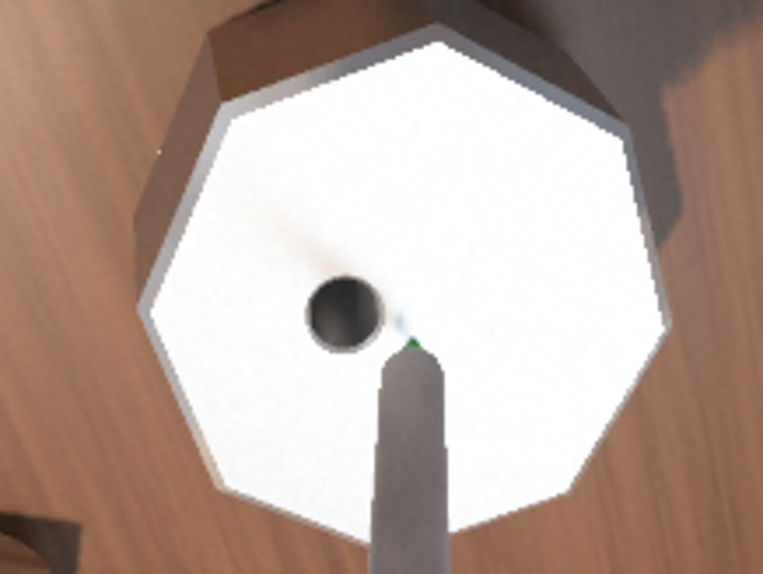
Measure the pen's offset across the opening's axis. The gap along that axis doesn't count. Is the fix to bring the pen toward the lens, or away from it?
Toward the lens, 6.7 mm.
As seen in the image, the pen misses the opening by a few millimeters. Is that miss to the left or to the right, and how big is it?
To the right, 8.3 mm
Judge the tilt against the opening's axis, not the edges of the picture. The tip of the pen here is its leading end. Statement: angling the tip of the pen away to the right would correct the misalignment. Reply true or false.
false
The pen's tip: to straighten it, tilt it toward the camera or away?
Toward, by 5°.
